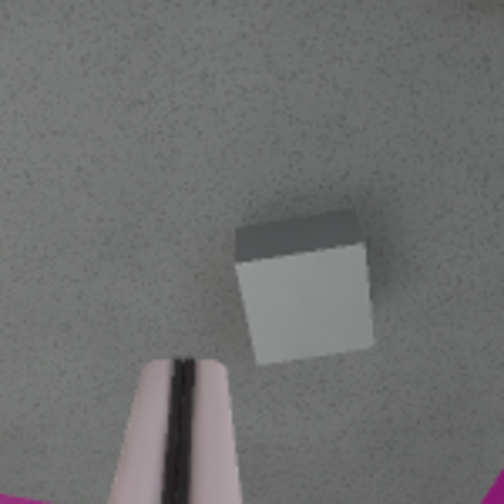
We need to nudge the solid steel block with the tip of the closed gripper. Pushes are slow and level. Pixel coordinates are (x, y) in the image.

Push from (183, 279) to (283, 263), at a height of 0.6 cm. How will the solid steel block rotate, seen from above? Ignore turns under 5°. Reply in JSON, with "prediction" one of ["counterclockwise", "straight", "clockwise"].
{"prediction": "clockwise"}
